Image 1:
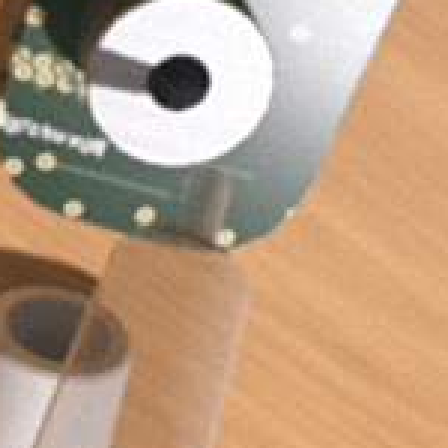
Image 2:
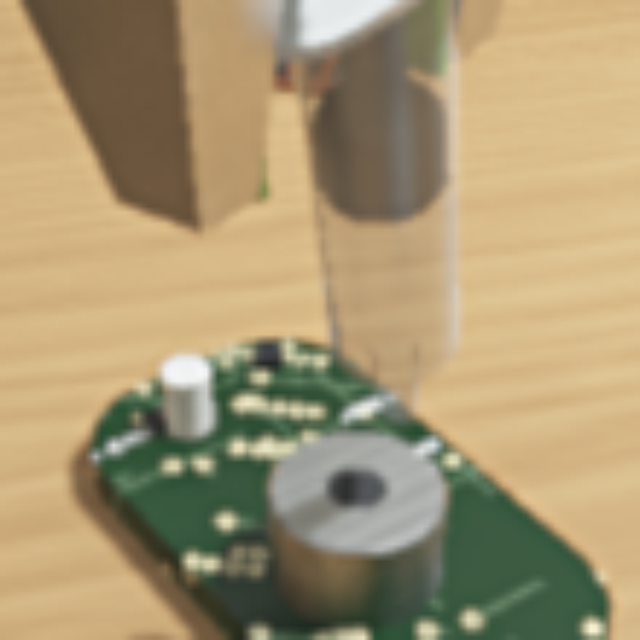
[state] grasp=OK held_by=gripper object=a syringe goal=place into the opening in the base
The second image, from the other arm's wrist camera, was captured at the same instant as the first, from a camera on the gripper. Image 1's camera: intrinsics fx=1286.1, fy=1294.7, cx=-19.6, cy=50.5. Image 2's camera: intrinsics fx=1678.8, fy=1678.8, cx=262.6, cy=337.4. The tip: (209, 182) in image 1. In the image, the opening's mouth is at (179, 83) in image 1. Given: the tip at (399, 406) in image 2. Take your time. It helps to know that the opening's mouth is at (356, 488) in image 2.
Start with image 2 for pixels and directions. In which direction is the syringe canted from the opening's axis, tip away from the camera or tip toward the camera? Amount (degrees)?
away, 21°
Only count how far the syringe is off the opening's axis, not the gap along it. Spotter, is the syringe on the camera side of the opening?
Yes
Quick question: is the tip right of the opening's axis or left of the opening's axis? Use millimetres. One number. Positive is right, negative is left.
4.1
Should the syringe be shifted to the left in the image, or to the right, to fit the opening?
It should be shifted to the left.
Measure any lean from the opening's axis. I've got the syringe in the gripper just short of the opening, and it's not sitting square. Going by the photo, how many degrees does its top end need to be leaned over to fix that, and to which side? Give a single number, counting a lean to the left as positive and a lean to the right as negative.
-4°
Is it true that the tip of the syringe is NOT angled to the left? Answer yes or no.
yes
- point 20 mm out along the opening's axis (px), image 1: (212, 183)
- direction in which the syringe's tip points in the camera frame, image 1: [0.34, -0.51, 0.79]
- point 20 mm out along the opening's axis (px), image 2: (360, 338)
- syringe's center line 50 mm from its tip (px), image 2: (375, 83)
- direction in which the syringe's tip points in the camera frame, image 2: [0.11, 0.52, 0.85]
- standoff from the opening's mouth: 12.6 mm
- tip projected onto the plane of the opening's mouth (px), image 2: (395, 498)
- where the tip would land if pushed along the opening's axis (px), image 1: (189, 120)
